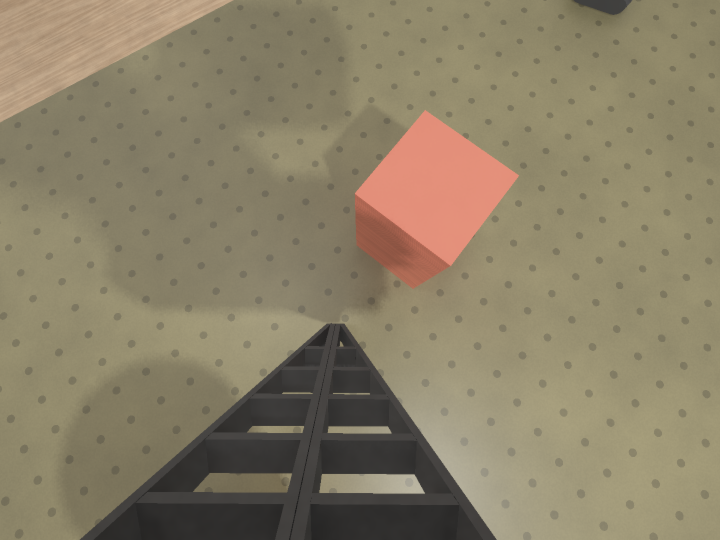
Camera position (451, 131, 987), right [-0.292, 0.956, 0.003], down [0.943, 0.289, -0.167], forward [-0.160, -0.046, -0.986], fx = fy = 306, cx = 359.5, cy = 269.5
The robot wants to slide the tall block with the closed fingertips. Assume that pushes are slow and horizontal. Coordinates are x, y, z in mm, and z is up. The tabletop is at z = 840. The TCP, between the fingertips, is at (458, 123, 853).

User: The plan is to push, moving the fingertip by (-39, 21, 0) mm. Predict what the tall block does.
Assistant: It slides, and turns counterclockwise by about 15° (seen from above).
